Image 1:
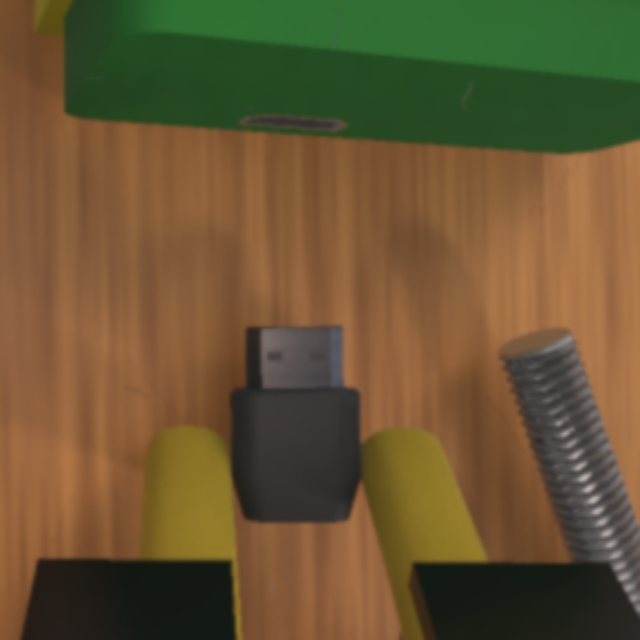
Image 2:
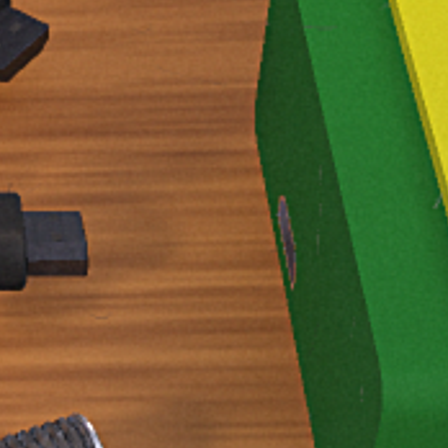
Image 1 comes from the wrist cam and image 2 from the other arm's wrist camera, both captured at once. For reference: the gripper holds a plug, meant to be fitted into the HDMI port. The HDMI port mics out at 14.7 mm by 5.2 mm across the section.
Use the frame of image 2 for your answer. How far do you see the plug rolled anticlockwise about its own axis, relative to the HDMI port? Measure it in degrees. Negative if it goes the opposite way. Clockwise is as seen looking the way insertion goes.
18
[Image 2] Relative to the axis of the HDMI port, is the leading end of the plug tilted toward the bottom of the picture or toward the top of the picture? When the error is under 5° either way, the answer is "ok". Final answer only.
ok
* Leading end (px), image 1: [294, 326]
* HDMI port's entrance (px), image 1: [296, 122]
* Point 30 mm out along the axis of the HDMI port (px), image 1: [295, 328]
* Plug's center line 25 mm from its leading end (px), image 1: [295, 499]
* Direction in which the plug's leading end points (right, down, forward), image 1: [-0.01, -1.00, 0.01]
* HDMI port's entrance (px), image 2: [287, 237]
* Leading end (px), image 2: [83, 239]
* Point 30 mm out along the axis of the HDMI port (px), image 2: [81, 239]
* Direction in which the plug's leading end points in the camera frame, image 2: [1.00, -0.02, -0.06]
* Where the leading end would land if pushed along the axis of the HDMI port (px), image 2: [287, 237]
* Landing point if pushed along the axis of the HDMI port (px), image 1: [294, 122]
